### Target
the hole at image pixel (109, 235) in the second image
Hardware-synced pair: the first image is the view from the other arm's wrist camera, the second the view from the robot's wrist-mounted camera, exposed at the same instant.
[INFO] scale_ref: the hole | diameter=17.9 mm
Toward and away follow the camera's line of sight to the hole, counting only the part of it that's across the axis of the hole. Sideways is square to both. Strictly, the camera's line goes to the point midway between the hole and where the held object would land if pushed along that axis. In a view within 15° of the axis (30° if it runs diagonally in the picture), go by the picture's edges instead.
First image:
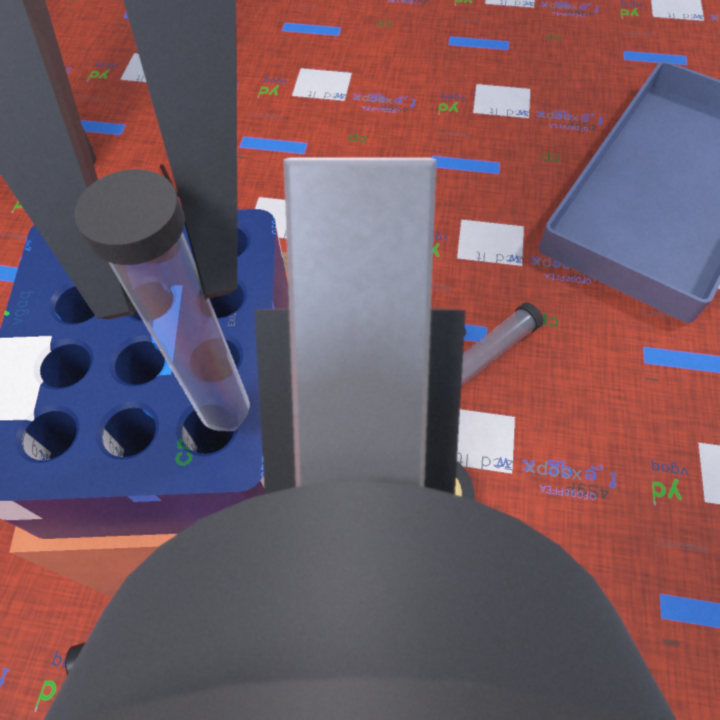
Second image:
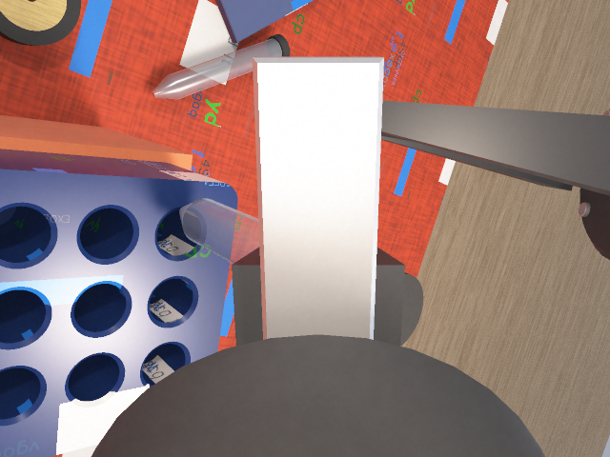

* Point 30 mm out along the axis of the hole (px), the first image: (192, 310)
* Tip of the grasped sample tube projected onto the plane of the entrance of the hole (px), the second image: (184, 211)
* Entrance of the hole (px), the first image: (213, 357)
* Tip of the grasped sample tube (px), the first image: (232, 425)
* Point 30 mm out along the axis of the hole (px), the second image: (146, 260)
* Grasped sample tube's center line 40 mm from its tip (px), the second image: (243, 240)
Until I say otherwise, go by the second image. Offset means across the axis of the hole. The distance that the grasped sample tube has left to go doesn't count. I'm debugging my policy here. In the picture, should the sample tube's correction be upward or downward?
Downward
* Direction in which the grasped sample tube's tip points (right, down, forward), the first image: [0.02, 0.49, 0.87]
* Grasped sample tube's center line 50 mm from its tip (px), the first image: (195, 349)
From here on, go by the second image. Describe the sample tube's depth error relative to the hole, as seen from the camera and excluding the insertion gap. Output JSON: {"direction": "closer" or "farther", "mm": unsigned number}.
{"direction": "farther", "mm": 19.5}
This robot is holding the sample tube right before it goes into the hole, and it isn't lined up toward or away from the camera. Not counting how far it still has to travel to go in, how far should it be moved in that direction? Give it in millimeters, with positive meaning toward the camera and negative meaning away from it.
+19.5 mm
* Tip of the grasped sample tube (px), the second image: (184, 211)
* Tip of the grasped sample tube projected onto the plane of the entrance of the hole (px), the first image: (233, 425)
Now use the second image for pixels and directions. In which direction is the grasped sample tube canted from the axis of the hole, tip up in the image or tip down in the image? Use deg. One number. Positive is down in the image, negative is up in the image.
-0.2
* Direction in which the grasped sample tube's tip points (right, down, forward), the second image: [-0.64, -0.25, 0.72]
